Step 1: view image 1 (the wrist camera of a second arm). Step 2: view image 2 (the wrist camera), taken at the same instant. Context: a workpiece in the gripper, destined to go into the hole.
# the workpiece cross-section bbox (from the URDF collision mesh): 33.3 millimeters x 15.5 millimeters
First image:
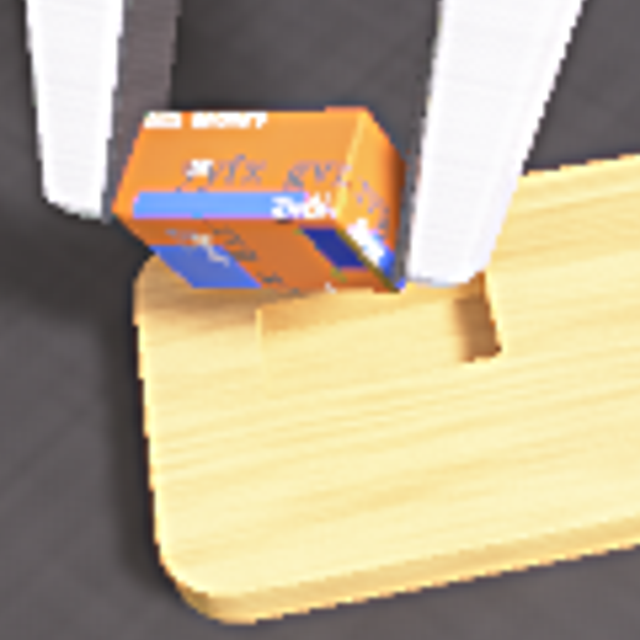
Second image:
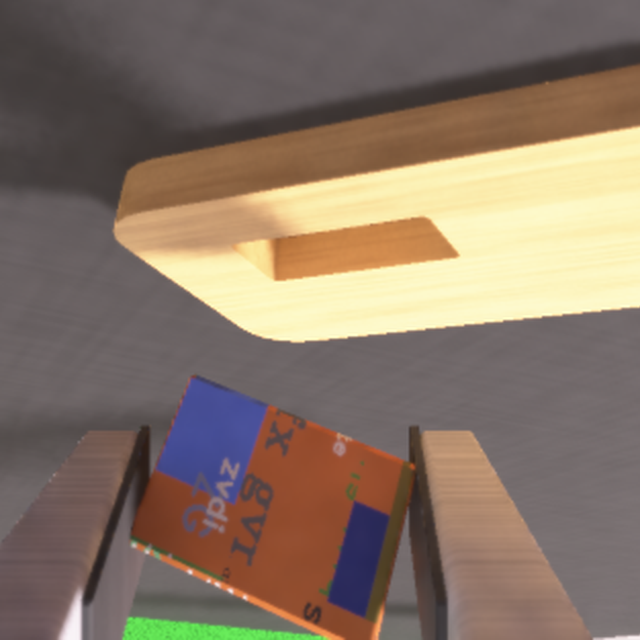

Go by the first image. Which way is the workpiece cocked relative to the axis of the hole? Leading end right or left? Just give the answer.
right
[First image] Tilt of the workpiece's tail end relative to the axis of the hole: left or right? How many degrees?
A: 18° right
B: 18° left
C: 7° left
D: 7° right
B
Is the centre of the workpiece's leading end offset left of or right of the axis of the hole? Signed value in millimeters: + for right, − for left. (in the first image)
-5.6
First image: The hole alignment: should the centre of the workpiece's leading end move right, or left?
right
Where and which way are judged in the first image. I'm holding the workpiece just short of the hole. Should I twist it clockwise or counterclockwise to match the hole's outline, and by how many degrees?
Counterclockwise, 25 degrees.
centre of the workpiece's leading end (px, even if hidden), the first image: [311, 241]
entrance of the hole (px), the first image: [377, 331]
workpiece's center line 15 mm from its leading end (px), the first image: [256, 182]
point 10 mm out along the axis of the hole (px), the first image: [367, 293]
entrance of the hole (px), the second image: [345, 251]
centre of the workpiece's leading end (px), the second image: [303, 424]
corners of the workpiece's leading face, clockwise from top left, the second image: [194, 374], [413, 464], [408, 472], [208, 389]
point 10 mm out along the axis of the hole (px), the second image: [343, 317]
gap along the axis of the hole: 24.0 mm
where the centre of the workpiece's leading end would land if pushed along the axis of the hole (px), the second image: [312, 255]
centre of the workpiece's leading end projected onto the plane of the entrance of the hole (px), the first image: [338, 337]
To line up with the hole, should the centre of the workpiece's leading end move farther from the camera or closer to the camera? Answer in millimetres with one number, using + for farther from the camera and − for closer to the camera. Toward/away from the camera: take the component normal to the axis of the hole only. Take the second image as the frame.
-2.3
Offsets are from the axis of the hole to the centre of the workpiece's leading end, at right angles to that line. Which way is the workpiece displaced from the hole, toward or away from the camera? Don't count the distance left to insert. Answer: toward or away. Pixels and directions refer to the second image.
away
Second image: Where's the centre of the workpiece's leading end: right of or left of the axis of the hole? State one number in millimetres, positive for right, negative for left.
-5.2
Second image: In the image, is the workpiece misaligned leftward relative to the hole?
Yes
